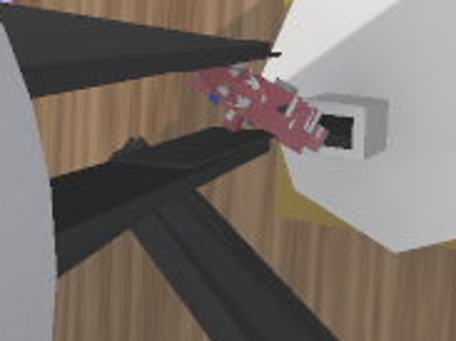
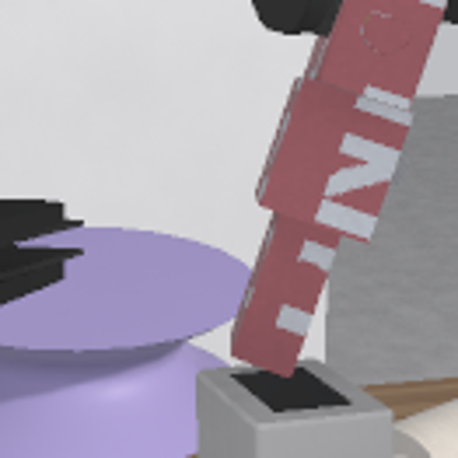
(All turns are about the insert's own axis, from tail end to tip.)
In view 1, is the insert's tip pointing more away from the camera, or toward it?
Away
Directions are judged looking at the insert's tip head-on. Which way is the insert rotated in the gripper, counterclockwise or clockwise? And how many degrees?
Counterclockwise, 23°
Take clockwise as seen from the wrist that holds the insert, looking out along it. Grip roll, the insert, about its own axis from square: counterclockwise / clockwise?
Clockwise
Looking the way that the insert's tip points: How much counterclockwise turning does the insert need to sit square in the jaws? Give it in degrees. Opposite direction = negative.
23
